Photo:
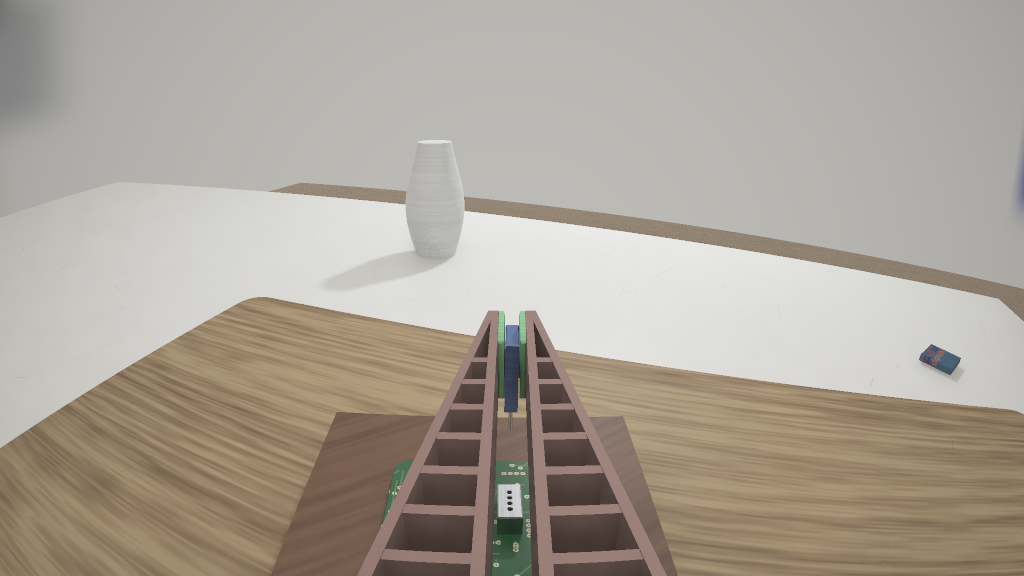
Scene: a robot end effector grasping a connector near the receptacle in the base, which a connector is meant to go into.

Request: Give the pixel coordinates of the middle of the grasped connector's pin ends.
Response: (510, 420)
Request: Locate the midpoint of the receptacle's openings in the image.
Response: (509, 500)
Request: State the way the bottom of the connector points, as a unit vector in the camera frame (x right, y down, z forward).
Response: [-0.02, 0.92, 0.39]
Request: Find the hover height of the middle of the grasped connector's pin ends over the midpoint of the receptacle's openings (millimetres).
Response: 31.0
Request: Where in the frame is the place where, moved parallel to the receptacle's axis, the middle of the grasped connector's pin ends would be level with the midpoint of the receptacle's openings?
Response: (507, 498)
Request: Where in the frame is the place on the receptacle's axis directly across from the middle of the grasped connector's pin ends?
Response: (512, 421)
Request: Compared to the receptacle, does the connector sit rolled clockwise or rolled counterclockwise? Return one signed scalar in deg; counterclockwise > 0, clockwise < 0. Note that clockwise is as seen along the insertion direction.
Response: -2
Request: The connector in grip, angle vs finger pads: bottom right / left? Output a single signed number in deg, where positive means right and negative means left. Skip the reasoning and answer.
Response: -1
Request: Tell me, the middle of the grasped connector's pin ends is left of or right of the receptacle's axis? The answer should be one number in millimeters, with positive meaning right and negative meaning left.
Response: -0.6
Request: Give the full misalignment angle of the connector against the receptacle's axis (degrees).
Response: 1
